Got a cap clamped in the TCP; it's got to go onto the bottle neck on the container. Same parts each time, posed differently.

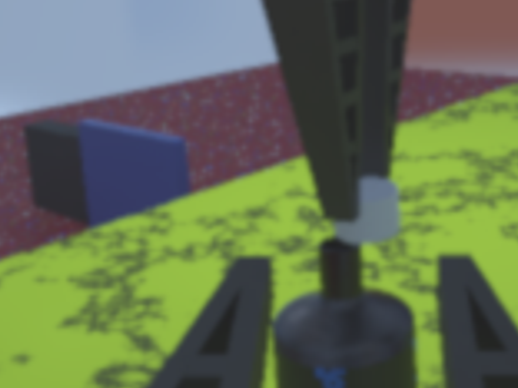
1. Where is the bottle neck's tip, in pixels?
(339, 243)

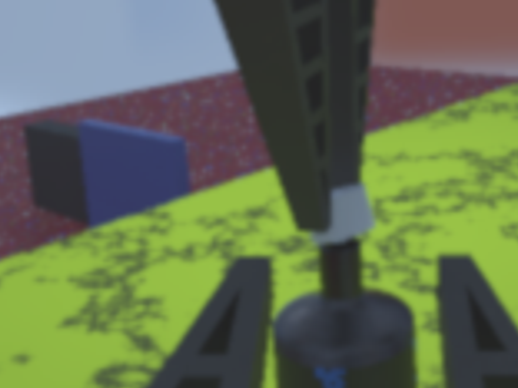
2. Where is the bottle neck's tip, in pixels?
(339, 243)

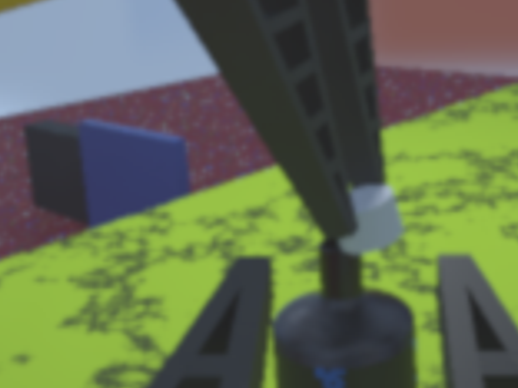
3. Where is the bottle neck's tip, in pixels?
(339, 243)

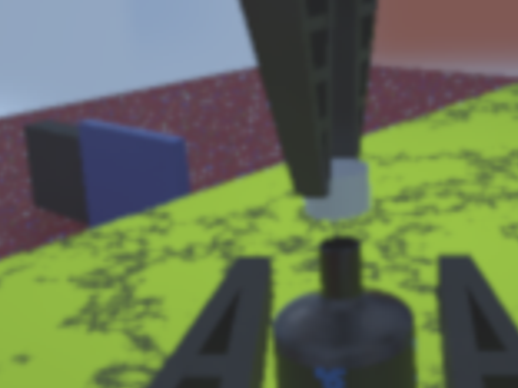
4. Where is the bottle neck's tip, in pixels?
(339, 243)

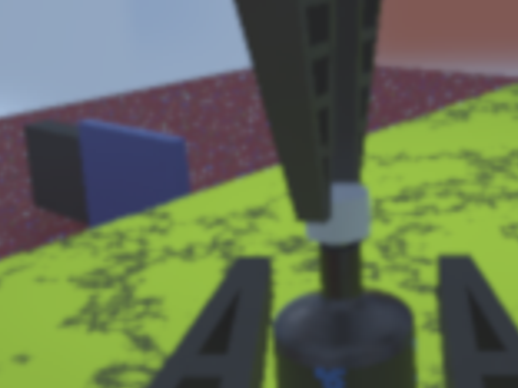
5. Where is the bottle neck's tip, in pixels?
(339, 243)

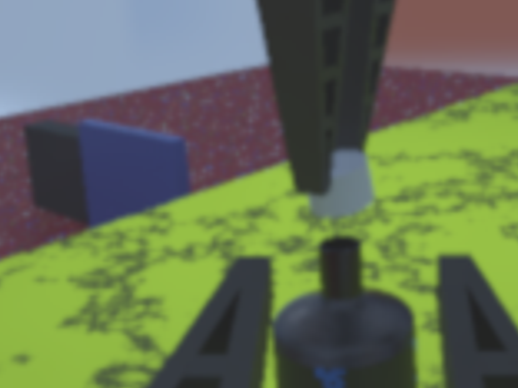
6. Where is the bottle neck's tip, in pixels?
(339, 243)

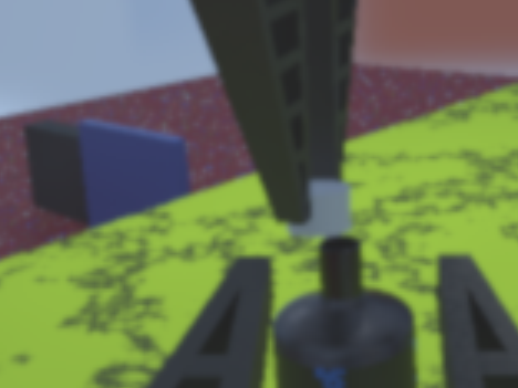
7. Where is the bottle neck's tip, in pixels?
(339, 243)

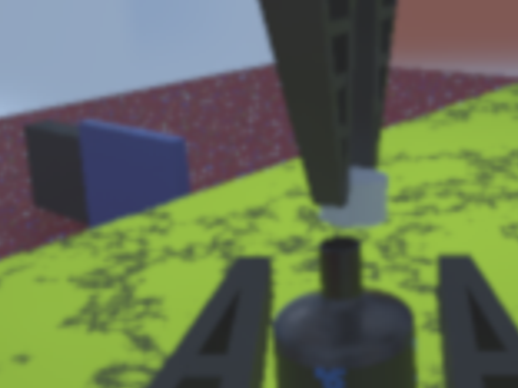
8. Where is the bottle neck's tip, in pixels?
(339, 243)
